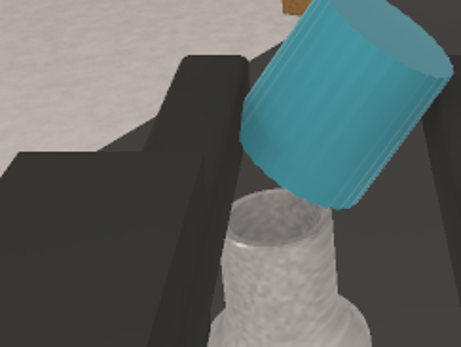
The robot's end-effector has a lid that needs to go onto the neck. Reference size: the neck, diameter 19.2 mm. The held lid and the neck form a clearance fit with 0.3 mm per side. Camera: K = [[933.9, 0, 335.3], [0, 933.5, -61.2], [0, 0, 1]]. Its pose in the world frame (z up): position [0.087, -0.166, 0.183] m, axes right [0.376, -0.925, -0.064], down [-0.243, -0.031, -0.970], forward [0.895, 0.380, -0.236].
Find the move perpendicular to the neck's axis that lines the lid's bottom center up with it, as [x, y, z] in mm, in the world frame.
[4.3, 7.3, 0.0]
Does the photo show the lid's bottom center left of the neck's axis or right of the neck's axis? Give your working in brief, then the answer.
Bottom at (297, 154), neck at (274, 216)
Gap along the axis ≈ 14.3 mm
Pushed straight on, it lands at (304, 236)
Its miss has a component of 27.7 px right
Scale that way ≈ 6.14 px/mm
Offset = 27.7 / 6.14 = 4.5 mm
So: right
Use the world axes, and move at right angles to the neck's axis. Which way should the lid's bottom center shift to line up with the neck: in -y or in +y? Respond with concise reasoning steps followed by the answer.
Move right ≈ -4.5 mm, along [0.46, -0.89, 0.00]
Move away from the camera ≈ 7.1 mm, along [0.89, 0.46, 0.00]
y: -4.5 × -0.89 + 7.1 × 0.46 = 7.3 mm
So: +y
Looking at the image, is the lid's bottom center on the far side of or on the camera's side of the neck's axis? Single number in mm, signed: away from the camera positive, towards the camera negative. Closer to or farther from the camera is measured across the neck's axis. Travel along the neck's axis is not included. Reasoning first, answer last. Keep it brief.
Bottom at (297, 154), neck at (274, 216)
Gap along the axis ≈ 14.3 mm
Pushed straight on, it lands at (304, 236)
Its miss has a component of 23.1 px towards the camera
Scale that way ≈ 3.24 px/mm
Offset = 23.1 / 3.24 = 7.1 mm
So: -7.1
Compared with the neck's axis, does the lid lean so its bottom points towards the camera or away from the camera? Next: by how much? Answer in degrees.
away, 7°
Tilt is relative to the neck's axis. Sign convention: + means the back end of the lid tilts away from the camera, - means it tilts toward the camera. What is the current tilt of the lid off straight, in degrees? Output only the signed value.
-7
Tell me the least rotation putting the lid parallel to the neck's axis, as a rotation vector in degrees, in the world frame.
[-35, -12, 0]
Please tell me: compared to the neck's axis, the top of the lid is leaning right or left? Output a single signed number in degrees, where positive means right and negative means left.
36
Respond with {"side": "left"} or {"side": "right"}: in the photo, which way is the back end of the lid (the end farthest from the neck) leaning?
{"side": "right"}
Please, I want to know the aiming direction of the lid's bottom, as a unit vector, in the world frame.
[-0.19, 0.57, -0.80]
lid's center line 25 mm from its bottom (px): (387, 29)
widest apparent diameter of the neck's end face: 115 px
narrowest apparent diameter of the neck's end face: 59 px
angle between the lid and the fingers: 88°
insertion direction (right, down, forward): [0.06, 0.97, 0.24]
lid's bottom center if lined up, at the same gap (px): (267, 137)
